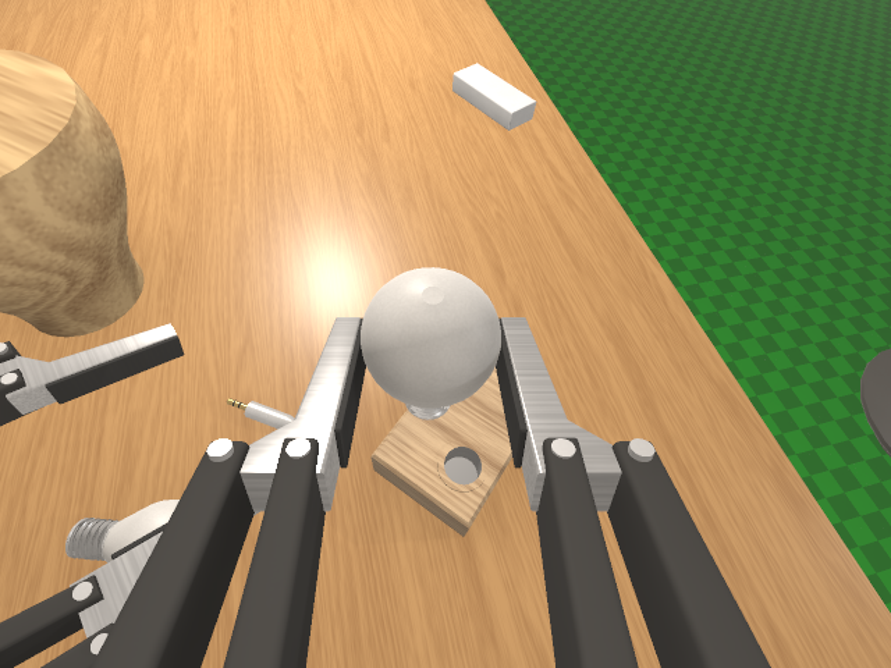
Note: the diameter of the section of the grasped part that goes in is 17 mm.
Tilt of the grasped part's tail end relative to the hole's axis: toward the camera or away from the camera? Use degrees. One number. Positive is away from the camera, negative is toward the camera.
+1
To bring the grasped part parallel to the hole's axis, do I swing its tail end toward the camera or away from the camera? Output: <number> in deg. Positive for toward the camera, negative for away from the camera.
+1
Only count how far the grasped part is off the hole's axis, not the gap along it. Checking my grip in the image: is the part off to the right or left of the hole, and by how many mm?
Left, 19 mm
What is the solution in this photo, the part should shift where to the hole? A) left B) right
B
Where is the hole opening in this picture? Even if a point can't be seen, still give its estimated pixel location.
(462, 465)
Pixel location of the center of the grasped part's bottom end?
(427, 398)
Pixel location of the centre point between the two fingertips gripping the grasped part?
(430, 334)
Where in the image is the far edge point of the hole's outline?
(466, 447)
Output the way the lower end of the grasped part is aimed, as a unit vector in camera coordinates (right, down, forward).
[-0.03, 0.55, 0.83]
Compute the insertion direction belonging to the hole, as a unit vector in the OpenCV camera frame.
[-0.04, 0.54, 0.84]
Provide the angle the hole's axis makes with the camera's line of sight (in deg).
17°
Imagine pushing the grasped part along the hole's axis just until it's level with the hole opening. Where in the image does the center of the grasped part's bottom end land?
(422, 461)
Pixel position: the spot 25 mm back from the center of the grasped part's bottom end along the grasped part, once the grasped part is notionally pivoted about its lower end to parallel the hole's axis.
(430, 364)
